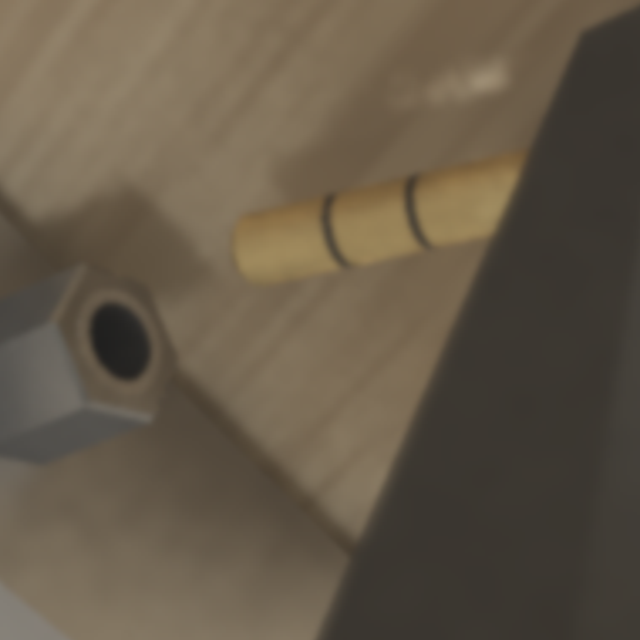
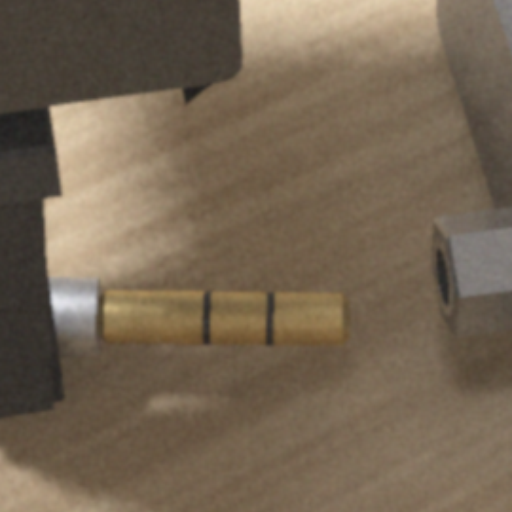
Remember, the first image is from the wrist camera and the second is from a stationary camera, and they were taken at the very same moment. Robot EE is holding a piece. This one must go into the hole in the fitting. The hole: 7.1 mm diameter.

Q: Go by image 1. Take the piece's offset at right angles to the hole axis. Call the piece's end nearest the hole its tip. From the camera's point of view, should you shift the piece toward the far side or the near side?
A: The near side
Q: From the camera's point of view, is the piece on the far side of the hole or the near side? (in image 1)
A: The far side
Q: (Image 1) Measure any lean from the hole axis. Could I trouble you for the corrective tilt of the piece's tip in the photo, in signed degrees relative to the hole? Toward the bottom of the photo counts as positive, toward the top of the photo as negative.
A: +9°
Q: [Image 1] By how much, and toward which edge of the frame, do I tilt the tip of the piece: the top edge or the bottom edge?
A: 9° toward the bottom edge
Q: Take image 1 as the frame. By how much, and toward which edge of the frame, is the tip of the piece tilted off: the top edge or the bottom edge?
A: 9° toward the top edge
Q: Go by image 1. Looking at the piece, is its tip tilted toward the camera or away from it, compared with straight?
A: toward
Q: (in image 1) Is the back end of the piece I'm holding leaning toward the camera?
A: No.
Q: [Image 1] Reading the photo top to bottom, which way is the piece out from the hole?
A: Toward the top
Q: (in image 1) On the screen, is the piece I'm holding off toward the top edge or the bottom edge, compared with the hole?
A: top
